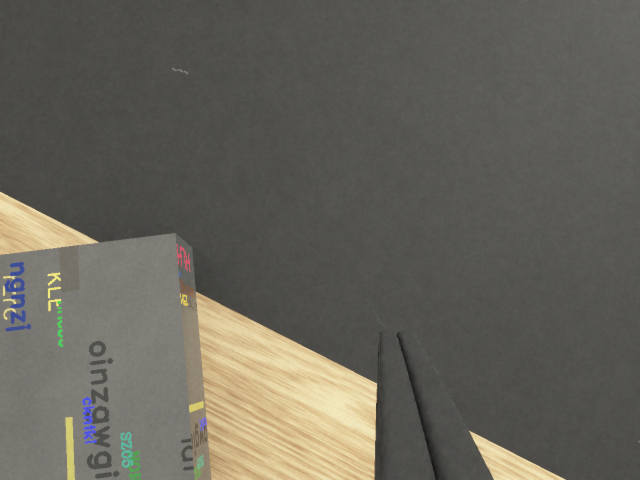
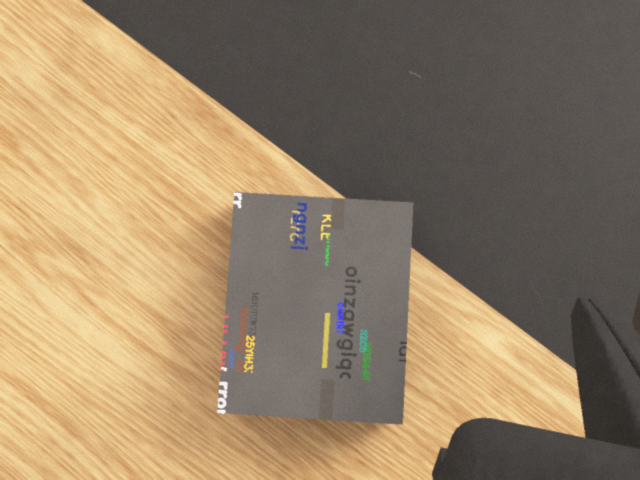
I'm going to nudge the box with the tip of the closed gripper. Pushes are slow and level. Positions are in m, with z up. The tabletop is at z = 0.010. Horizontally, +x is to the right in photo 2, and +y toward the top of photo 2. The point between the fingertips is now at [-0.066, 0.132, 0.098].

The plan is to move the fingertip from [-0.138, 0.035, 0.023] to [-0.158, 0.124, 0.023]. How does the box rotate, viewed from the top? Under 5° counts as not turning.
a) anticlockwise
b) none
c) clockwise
a
